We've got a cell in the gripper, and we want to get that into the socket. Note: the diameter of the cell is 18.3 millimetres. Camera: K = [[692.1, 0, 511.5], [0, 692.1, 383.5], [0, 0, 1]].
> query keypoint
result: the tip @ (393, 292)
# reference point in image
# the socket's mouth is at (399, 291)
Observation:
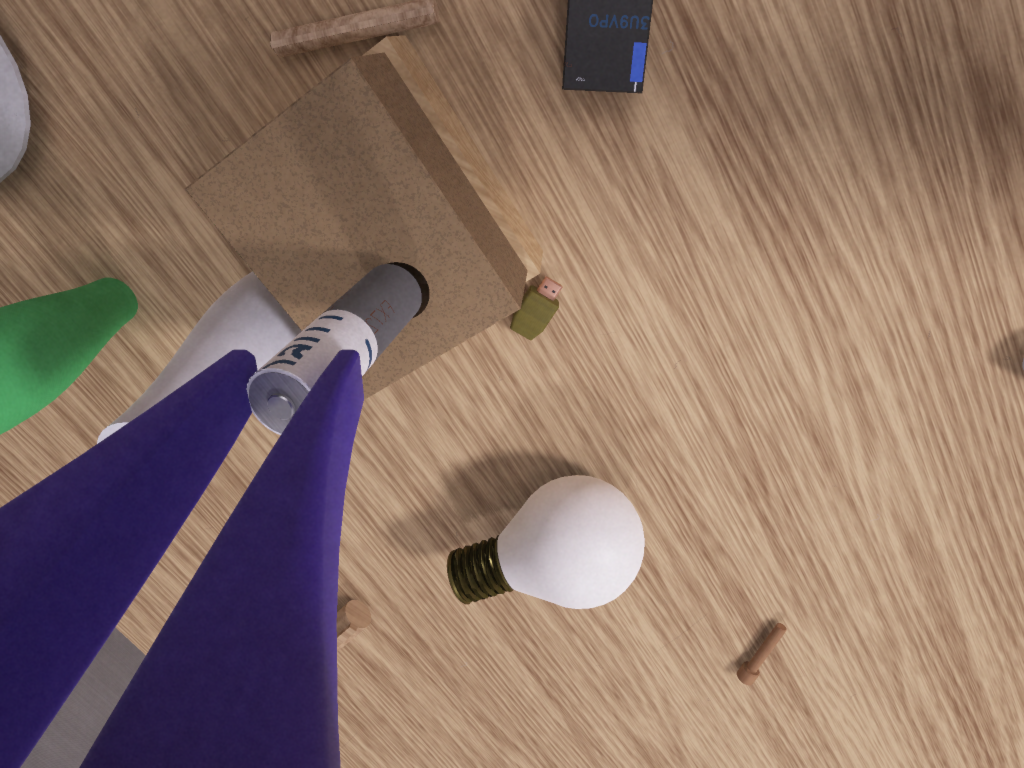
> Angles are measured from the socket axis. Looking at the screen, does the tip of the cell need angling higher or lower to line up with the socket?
Lower

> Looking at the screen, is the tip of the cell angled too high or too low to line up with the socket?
Too high

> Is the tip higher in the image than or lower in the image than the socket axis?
higher

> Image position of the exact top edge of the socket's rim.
(397, 262)

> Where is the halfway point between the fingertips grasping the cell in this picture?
(299, 373)

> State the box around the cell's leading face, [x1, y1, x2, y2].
[365, 263, 422, 320]

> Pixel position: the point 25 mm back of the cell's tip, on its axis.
(358, 328)

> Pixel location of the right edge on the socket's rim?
(429, 292)

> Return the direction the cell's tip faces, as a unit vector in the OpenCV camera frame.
[0.24, -0.50, 0.84]

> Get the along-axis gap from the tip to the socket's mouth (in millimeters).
7.7

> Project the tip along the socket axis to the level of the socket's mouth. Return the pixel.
(399, 283)
